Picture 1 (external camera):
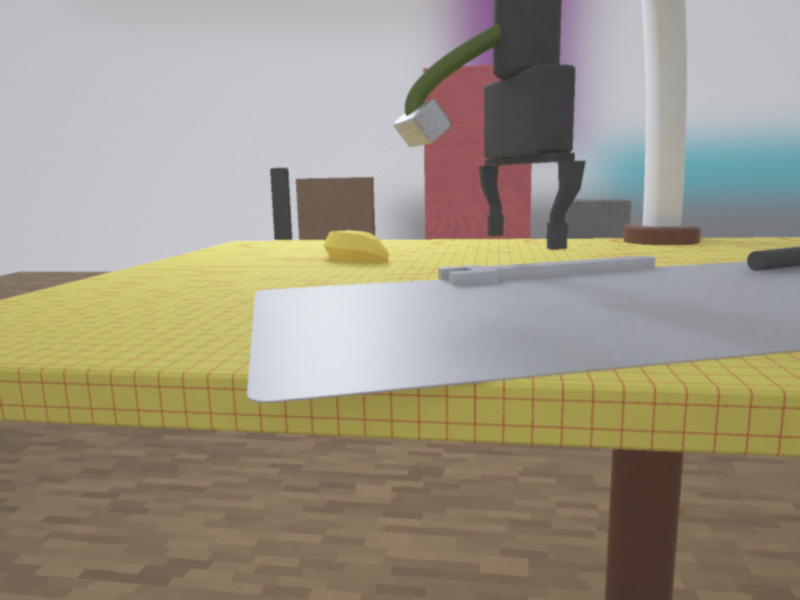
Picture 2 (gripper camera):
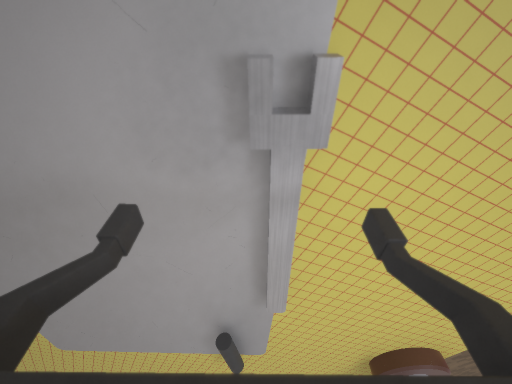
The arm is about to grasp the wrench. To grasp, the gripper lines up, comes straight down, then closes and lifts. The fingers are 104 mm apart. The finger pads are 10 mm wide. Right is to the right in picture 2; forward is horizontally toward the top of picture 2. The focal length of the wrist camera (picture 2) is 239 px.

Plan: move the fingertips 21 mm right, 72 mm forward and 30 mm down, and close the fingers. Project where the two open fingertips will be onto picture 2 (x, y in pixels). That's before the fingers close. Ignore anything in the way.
(171, 22) and (443, 28)

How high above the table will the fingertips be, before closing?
3 mm

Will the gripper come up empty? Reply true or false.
true

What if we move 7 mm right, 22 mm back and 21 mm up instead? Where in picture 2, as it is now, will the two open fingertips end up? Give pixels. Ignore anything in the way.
(154, 281) and (383, 284)

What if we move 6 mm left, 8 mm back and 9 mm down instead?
(140, 214) and (341, 217)
